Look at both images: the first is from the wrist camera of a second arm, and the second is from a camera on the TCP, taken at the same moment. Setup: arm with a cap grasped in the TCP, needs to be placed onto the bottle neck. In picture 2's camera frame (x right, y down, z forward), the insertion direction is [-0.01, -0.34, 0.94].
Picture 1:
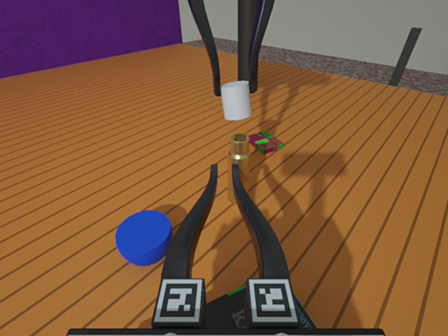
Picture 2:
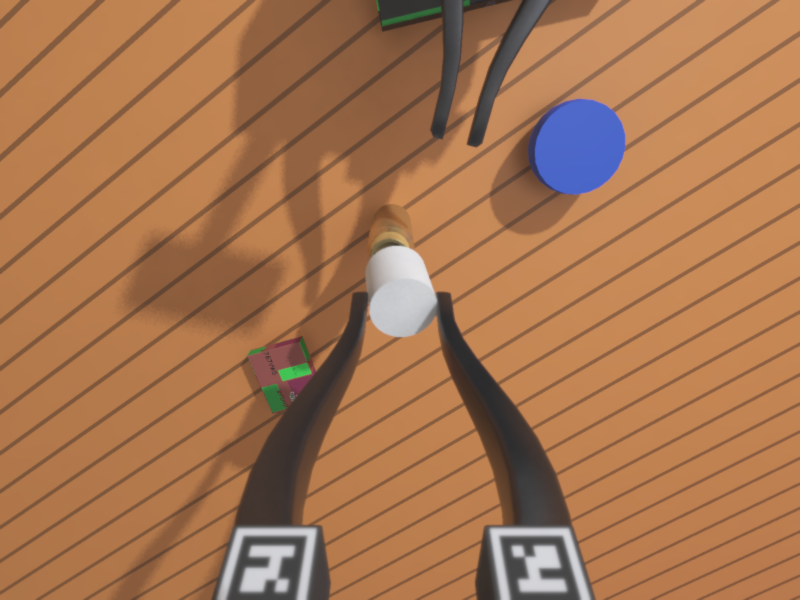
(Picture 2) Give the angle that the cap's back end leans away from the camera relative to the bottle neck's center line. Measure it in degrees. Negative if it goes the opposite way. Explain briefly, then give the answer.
If it were straight, the cap would be seen about 17° from end-on
It's seen about 28° from end-on
Its back end leans 28 - 17 = 11° away from the camera, so its leading end points towards the camera
Answer: 11
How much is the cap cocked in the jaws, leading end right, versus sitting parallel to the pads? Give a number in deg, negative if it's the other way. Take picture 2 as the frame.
-7
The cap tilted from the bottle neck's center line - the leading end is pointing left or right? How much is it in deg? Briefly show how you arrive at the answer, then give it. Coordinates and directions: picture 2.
Leading end at (395, 273)
20 mm back along its center line: (401, 298)
If it were straight, that would be at (395, 289)
The difference has a component of 6.3 px right
At about 2.79 px/mm, that's 6.3 / 2.79 = 2.3 mm
Its back end leans asin(2.3 / 20) = 7° that way, so its leading end points left
Answer: Left, 7 degrees
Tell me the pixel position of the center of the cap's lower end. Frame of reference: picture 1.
(238, 115)
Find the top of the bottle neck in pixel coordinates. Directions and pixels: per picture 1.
(240, 137)
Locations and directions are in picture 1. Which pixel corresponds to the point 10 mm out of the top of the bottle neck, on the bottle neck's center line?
(240, 128)
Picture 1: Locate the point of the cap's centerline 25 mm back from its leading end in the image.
(234, 86)
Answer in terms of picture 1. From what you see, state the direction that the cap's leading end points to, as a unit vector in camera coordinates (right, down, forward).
[0.15, 0.87, 0.47]
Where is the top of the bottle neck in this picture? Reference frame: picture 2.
(390, 258)
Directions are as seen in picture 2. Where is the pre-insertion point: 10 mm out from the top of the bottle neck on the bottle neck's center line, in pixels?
(389, 264)
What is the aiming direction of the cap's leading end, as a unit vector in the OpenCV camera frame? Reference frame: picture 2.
[-0.11, -0.51, 0.85]
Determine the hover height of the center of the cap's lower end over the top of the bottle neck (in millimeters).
22.1 mm
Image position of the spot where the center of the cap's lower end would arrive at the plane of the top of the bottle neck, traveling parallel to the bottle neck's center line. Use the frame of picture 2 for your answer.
(395, 258)
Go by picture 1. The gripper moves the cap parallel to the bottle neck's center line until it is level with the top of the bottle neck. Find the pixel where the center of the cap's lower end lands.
(237, 137)
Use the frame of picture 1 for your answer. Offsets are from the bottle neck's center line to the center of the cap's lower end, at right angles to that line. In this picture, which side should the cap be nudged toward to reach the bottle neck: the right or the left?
It should be nudged toward the right.
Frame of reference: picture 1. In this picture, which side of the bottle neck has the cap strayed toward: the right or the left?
It has strayed toward the left.
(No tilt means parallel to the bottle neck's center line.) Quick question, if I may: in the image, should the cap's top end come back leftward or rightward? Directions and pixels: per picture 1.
It should come back 9° rightward.
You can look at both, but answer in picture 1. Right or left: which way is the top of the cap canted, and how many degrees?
Left, 9 degrees
